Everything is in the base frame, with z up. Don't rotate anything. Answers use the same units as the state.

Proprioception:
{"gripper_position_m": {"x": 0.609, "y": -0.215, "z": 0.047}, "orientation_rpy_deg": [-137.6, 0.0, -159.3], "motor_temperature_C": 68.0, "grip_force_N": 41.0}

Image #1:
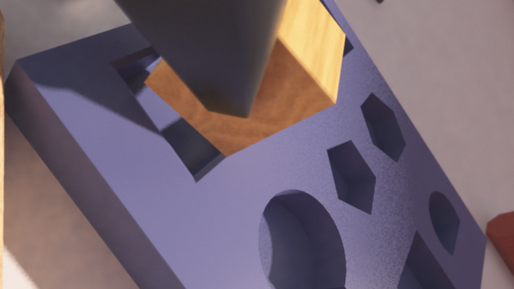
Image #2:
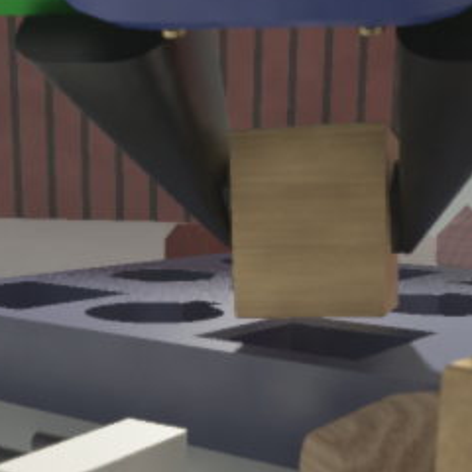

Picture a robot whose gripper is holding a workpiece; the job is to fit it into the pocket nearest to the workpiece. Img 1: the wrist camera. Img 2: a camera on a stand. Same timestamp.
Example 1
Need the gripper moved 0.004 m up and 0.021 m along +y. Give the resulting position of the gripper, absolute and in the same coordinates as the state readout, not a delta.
{"x": 0.609, "y": -0.194, "z": 0.051}
